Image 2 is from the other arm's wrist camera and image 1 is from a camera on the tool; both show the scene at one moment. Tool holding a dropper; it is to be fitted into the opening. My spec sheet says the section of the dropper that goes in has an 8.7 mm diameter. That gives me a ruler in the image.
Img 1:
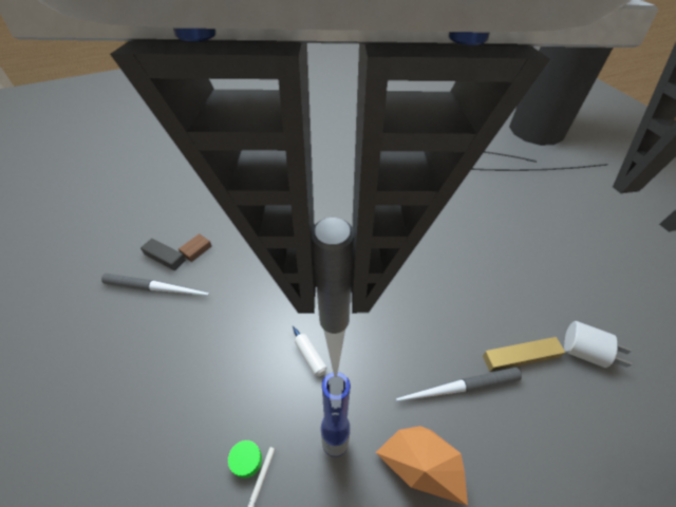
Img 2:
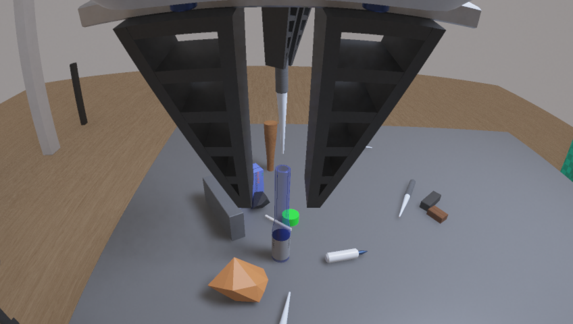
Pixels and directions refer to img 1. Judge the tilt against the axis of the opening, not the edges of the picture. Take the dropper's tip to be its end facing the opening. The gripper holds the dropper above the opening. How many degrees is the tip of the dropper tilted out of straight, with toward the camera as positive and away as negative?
-3°
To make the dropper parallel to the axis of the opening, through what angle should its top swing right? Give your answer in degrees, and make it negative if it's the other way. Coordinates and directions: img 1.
1
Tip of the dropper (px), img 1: [335, 375]
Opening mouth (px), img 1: [336, 385]
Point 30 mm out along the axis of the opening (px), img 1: [336, 360]
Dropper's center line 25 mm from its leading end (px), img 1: [335, 354]
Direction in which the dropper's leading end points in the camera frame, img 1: [-0.01, 0.59, 0.80]
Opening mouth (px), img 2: [282, 168]
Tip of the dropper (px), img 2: [282, 153]
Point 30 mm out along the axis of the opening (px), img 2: [283, 138]
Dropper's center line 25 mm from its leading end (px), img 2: [282, 126]
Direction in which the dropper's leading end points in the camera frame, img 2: [0.01, 0.89, 0.46]
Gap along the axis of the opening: 15 mm
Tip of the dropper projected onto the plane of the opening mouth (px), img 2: [282, 168]
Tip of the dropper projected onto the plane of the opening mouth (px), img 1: [335, 386]
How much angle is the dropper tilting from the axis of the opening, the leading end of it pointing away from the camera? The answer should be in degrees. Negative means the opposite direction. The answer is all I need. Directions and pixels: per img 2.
-2
